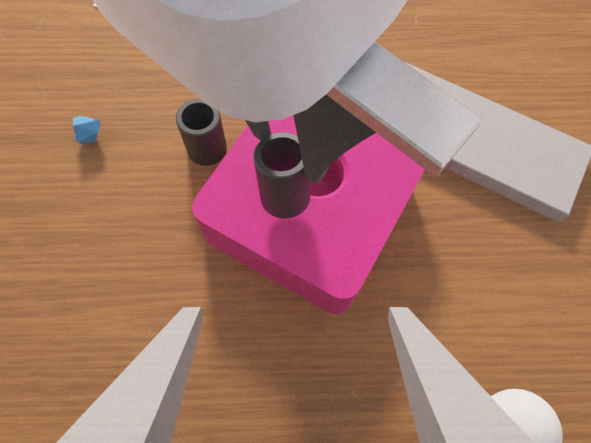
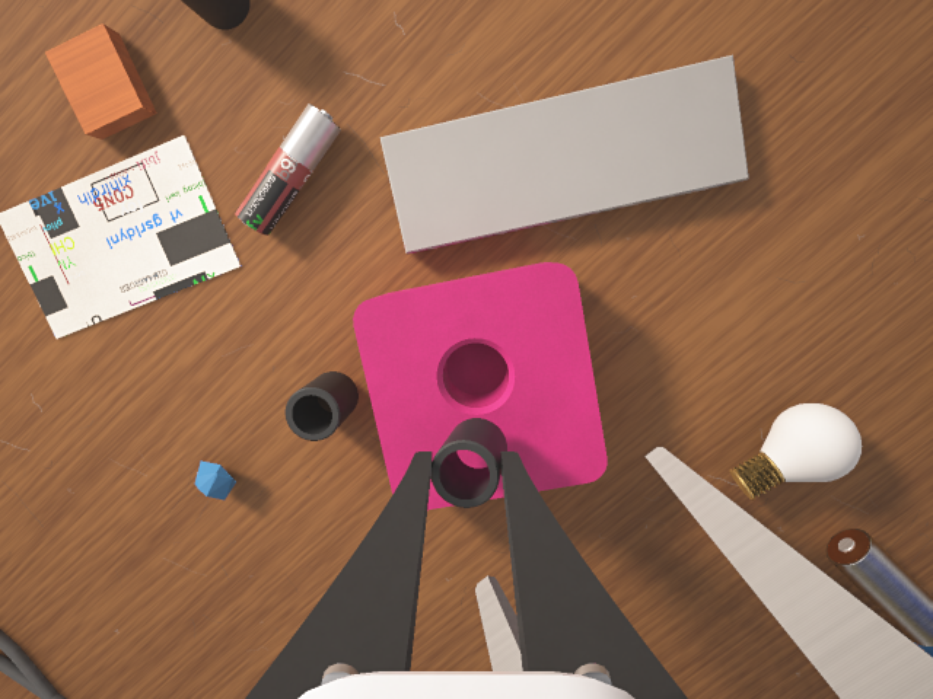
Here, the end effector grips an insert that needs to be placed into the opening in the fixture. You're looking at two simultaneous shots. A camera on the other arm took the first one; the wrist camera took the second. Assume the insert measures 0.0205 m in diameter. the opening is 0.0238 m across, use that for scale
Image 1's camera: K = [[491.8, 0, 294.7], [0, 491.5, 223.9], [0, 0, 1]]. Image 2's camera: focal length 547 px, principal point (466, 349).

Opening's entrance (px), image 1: (317, 170)
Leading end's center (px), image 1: (285, 196)
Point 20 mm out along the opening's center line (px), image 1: (320, 146)
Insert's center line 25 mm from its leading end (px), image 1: (282, 160)
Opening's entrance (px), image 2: (475, 376)
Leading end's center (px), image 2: (477, 447)
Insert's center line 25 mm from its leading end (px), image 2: (466, 470)
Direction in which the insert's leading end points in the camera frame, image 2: [0.15, -0.10, 0.98]
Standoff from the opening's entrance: 9.8 mm
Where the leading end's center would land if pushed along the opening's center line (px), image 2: (478, 437)
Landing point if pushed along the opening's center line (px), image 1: (285, 206)
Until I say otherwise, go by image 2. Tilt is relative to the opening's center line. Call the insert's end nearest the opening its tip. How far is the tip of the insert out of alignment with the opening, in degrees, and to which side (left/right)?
6.7 degrees, right
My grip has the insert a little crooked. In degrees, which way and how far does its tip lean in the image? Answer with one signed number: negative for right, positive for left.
-6.7°
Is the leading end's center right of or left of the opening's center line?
Right
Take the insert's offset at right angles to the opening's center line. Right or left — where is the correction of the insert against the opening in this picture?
Left
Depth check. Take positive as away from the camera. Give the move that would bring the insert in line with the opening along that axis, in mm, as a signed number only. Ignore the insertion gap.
-22.4
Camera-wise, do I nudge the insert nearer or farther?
nearer
